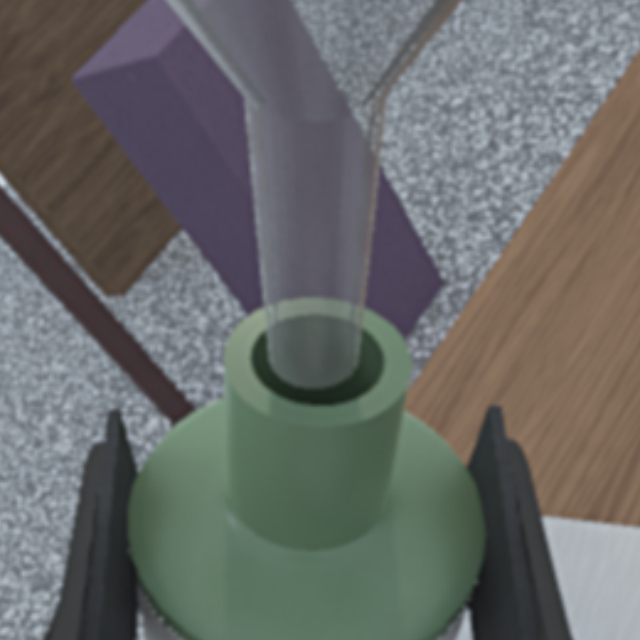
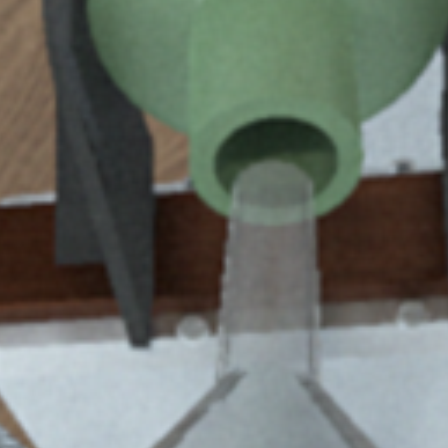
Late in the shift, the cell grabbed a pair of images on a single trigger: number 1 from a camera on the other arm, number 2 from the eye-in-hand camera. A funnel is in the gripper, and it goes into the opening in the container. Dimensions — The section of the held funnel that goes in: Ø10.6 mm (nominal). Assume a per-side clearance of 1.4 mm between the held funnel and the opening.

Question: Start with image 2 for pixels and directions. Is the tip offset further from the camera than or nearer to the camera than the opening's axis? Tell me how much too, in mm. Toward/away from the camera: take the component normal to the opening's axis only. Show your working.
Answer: Image 2: tip at (273, 190), opening at (276, 164)
Image 1: tip at (313, 357), opening at (317, 357)
Let g be the gap along the axis, d the offset away from image 2's camera, and s the offset to the right in image 2
s ≈ -0.4 mm
In image 2 it looks 2.7 mm out along the axis: 0.7 g + 0.71 d = 2.7
In image 1 it looks 0.0 mm out along the axis: 0.74 g - 0.68 d + 0.02 s = 0.0
Solving: g = 1.8 mm, d = 2.0 mm
Answer: further, 2.0 mm

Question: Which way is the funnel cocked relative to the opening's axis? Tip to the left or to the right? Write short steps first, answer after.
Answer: Tip at (273, 190)
30 mm back along its center line: (267, 423)
If it were straight, that would be at (282, 423)
The difference has a component of 14.9 px to the left
At about 10.59 px/mm, that's 14.9 / 10.59 = 1.4 mm
Its back end leans asin(1.4 / 30) = 3° that way, so its tip points to the right
Answer: right

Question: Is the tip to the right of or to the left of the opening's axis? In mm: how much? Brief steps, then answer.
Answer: Tip at (273, 190), opening at (276, 164)
Gap along the axis ≈ 1.9 mm
Pushed straight in, it lands at (272, 177)
Its miss has a component of 4.0 px to the left
Scale that way ≈ 9.39 px/mm
Offset = 4.0 / 9.39 = 0.4 mm
Answer: left, 0.4 mm
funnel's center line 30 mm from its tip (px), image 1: (315, 43)
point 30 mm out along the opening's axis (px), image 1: (340, 57)
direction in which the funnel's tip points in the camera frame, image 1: [0.03, 0.67, 0.74]
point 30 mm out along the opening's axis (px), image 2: (285, 395)
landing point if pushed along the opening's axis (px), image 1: (312, 371)
